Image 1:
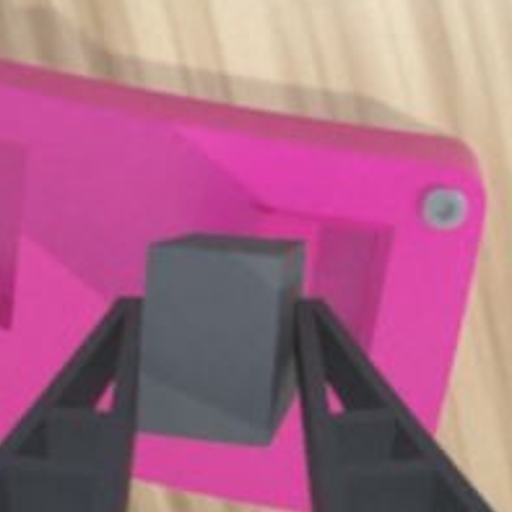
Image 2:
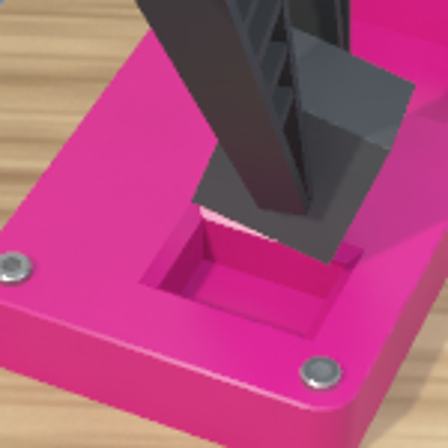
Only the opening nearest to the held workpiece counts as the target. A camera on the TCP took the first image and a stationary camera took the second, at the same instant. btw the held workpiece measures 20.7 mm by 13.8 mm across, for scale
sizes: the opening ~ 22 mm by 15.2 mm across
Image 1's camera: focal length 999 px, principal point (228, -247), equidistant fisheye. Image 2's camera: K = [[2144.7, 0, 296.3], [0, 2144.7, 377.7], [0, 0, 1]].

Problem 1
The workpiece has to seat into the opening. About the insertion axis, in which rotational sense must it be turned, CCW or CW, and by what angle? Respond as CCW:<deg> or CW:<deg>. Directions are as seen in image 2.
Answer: CW:7
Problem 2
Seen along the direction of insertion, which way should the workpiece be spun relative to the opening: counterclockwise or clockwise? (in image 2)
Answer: It should be spun clockwise.
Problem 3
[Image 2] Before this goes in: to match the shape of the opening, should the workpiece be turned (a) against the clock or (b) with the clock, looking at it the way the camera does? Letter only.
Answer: b
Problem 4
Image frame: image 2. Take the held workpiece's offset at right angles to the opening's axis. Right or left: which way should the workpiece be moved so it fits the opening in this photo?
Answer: left
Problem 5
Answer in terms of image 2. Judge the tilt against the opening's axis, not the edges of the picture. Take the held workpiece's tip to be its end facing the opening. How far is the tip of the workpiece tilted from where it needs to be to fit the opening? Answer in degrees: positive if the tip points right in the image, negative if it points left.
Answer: -17°
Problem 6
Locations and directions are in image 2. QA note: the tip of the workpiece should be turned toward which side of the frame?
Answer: Right
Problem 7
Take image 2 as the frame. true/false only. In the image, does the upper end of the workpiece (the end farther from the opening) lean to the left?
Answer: false
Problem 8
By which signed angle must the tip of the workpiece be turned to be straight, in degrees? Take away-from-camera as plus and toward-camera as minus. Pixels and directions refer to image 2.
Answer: -4°
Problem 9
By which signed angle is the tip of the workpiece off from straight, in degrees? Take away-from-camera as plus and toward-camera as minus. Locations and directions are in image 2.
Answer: +4°
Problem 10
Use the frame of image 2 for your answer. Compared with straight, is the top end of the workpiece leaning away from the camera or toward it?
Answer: Toward
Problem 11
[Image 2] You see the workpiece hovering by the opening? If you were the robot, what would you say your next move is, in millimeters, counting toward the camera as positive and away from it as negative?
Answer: +6.0 mm
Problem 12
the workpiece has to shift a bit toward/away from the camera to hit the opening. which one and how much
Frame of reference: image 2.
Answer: toward, 6.0 mm
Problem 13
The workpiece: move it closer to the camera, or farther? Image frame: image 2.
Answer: Closer
